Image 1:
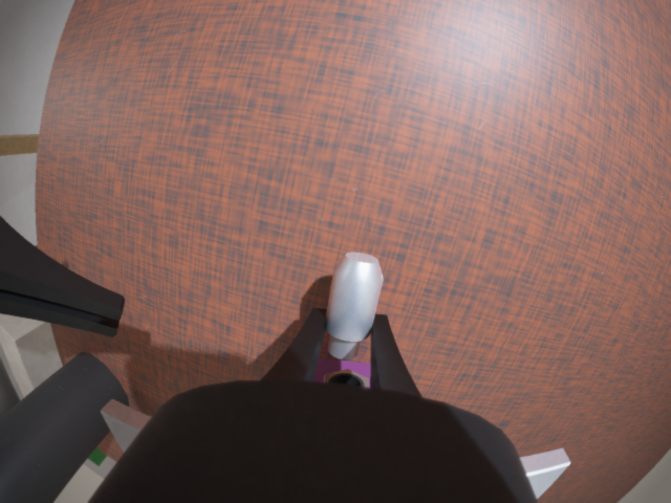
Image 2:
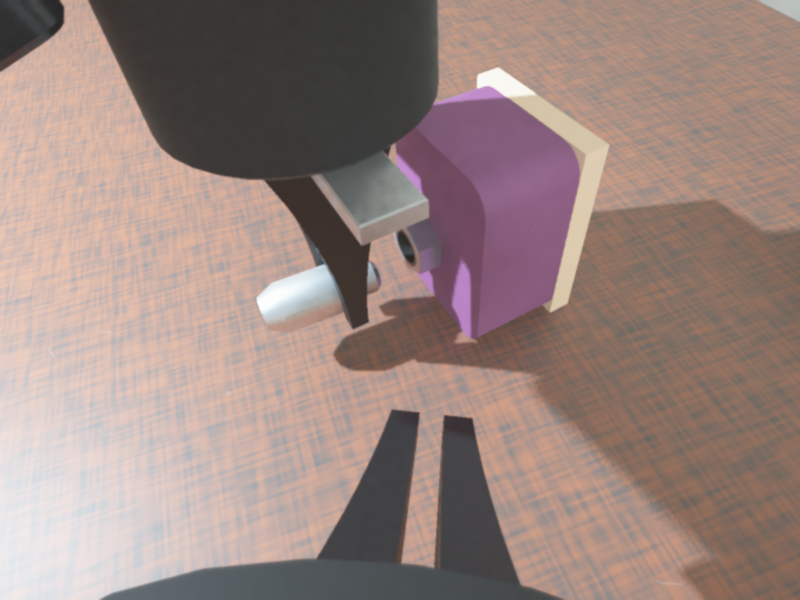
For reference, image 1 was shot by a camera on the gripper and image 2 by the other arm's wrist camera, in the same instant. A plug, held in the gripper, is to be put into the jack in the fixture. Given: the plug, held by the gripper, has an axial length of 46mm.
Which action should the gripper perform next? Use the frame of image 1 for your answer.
Swing the plug's rear end 5.0° left, pivoting on its tip. Shift the plug 3.5 mm right and 3.3 mm closer to the camera. Then guide it straight in.
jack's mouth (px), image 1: (346, 384)
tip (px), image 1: (342, 353)
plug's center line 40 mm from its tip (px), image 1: (358, 272)
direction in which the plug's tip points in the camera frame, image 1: [-0.16, 0.95, 0.28]
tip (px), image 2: (376, 273)
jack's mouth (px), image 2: (405, 247)
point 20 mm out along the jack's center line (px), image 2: (361, 266)
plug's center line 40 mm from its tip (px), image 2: (279, 308)
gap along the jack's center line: 15.4 mm
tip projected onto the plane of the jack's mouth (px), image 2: (410, 258)
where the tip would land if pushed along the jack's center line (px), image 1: (339, 379)
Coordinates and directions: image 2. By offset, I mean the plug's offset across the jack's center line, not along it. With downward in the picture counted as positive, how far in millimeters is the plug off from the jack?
+4.8 mm
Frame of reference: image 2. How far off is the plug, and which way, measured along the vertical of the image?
4.8 mm toward the bottom
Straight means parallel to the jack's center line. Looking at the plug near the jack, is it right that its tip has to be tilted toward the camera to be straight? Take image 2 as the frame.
No
